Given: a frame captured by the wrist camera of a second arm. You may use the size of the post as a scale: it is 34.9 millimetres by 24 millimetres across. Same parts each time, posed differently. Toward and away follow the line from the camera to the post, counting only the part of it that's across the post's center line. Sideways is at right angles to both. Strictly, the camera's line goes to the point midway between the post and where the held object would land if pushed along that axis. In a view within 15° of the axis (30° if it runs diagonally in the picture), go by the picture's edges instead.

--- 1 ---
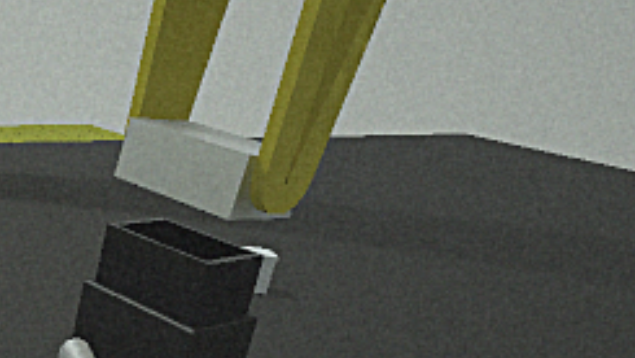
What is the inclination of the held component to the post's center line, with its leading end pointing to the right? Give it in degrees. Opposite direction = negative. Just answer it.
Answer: -3
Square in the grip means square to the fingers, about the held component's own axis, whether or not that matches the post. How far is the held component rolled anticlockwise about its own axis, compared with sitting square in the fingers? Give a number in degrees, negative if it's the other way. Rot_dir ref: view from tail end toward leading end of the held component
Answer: 0
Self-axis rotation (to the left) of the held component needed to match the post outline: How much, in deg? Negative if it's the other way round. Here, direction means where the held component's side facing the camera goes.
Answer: 0
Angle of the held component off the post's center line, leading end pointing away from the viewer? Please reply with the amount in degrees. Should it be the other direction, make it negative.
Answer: -2
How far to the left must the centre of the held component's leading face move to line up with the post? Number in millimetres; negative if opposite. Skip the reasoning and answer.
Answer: 1
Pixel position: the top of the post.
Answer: (184, 238)
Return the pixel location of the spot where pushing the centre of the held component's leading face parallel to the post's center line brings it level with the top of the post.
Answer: (190, 235)

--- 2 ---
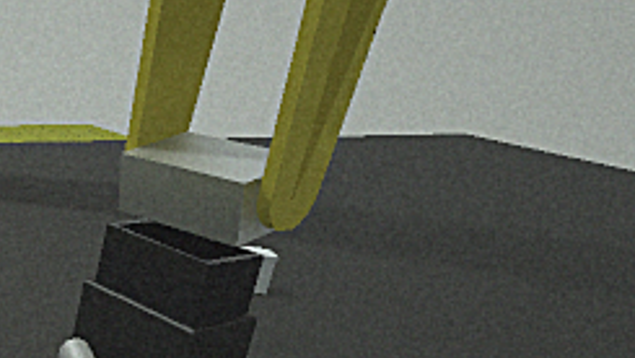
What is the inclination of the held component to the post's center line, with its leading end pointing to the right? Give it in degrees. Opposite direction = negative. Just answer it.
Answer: 8
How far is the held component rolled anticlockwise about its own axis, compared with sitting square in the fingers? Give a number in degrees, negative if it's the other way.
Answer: 0
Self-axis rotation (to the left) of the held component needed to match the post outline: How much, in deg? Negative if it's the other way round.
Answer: 1
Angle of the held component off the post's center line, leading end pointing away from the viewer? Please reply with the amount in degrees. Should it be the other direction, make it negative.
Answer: 8
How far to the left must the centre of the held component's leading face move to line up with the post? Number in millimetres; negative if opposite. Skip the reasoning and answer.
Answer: 4
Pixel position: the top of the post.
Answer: (184, 238)
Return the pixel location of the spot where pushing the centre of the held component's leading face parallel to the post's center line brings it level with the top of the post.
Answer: (201, 238)

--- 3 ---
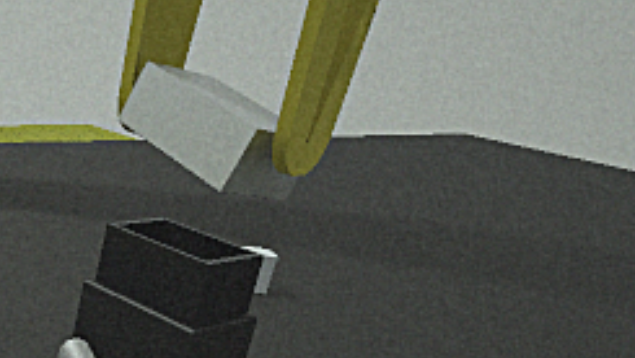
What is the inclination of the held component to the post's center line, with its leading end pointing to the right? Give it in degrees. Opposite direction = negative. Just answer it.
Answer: -15
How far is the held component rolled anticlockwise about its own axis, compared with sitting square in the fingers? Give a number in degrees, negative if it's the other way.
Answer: -7
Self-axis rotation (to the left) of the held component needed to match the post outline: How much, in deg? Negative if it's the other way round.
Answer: -3
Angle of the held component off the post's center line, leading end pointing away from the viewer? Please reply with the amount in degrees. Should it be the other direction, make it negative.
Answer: 3
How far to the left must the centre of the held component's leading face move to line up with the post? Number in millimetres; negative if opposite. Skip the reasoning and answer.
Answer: -1
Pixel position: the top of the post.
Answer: (184, 238)
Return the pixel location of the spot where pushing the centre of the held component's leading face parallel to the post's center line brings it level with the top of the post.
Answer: (179, 240)

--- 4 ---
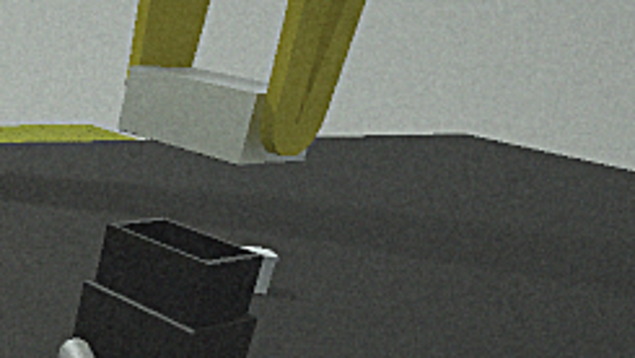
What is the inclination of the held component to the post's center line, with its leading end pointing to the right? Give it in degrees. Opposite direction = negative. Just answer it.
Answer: 0
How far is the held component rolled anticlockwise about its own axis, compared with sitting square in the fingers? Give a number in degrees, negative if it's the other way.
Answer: 0
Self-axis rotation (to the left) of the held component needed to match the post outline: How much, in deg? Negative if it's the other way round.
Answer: 0
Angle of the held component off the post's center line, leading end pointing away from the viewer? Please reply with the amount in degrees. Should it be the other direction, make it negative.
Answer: 0
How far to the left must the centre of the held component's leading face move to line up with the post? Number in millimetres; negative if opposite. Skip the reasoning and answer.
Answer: 0
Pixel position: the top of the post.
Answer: (184, 238)
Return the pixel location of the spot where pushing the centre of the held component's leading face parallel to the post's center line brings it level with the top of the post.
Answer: (184, 238)
